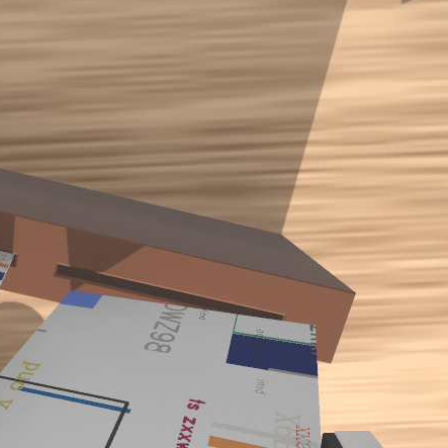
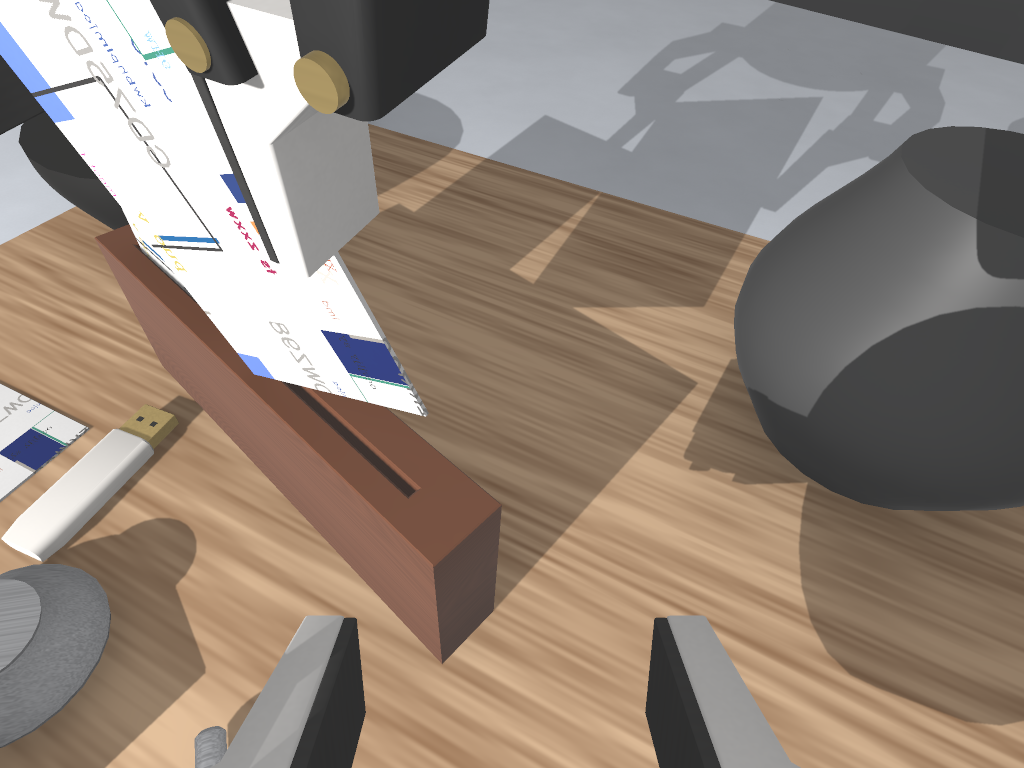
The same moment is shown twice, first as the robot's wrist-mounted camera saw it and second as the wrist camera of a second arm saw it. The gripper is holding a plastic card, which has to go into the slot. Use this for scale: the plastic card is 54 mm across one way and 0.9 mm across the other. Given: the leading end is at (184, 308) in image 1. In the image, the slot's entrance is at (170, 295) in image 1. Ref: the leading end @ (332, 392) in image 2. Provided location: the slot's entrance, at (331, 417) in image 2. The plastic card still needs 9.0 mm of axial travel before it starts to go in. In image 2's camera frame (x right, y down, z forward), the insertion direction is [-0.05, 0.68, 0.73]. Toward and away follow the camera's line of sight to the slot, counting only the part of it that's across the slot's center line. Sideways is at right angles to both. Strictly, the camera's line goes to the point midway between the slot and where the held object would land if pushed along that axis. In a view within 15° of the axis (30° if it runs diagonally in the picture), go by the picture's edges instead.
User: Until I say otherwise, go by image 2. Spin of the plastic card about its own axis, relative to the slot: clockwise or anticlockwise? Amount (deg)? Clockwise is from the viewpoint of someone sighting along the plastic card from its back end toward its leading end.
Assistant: anticlockwise, 13°
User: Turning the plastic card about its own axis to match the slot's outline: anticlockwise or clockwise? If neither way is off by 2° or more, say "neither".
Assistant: clockwise
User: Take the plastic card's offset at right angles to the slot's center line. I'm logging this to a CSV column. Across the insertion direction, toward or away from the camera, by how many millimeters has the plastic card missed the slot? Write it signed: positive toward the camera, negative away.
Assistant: 1.1
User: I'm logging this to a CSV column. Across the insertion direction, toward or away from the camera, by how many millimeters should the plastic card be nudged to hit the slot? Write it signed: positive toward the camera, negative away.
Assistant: -1.1
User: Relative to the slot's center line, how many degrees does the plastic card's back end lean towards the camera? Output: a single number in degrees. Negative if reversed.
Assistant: -12
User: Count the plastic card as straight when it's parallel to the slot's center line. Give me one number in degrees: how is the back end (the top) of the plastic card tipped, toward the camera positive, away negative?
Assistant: -12°
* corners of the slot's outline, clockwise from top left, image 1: (57, 264), (284, 316), (281, 325), (55, 274)
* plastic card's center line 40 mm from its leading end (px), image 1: (137, 423)
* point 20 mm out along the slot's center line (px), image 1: (184, 331)
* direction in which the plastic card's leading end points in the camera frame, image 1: [0.33, -0.29, 0.90]
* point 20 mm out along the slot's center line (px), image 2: (314, 354)
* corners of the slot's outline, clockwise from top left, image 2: (258, 357), (267, 352), (417, 488), (408, 495)
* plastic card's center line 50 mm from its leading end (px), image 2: (182, 176)
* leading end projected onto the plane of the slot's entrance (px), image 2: (338, 419)
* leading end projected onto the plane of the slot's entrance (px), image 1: (178, 293)
